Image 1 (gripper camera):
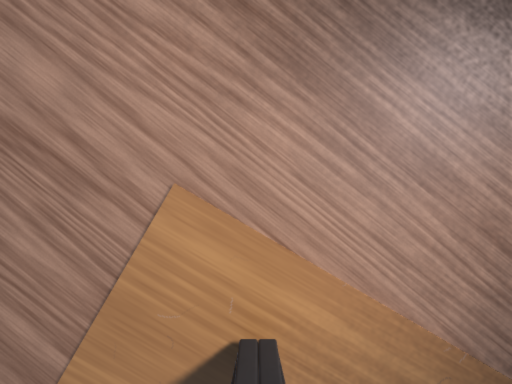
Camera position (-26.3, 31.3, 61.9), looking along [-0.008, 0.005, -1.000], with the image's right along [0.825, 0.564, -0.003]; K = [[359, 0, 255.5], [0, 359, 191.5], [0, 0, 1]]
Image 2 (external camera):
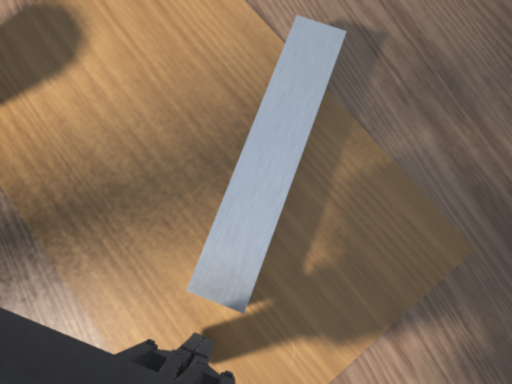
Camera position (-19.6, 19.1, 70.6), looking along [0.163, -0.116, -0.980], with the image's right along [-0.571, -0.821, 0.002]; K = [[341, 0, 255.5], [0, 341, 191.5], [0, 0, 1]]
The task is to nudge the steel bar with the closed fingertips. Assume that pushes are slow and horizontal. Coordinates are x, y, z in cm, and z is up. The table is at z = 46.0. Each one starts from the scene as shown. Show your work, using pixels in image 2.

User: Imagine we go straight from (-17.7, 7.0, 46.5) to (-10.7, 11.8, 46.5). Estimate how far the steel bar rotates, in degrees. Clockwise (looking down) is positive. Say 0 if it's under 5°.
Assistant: Center of mass: (271, 157)
Path: (373, 144) to (266, 107)
Looking along the push, its line passes 3.9 cm right of the center of mass.
Pushing on the right turns it counterclockwise.
Answer: -24

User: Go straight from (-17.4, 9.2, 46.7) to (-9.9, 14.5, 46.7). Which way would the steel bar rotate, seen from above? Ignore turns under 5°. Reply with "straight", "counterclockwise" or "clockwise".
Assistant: Center of mass: (271, 157)
Path: (349, 157) to (232, 116)
Looking along the push, its line passes 2.3 cm right of the center of mass.
Pushing on the right turns it counterclockwise.
Answer: counterclockwise

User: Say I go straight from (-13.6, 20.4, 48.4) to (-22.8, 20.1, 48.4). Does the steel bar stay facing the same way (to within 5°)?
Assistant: Center of mass: (271, 157)
Path: (187, 197) to (270, 313)
Looking along the push, its line passes 6.3 cm right of the center of mass.
Pushing on the right turns it counterclockwise.
Answer: No.

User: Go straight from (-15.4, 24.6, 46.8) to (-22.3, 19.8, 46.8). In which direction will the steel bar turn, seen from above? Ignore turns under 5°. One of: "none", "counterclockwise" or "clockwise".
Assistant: Center of mass: (271, 157)
Path: (153, 256) to (269, 301)
Looking along the push, its line passes 9.2 cm right of the center of mass.
Pushing on the right turns it counterclockwise.
Answer: counterclockwise

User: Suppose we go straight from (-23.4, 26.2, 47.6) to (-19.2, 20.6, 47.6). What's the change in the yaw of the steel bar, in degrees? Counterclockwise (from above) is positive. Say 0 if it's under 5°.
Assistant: Center of mass: (271, 157)
Path: (196, 379) to (233, 269)
The line of the push goes through the center of mass.
That leaves almost no lever to turn it.
Answer: 0
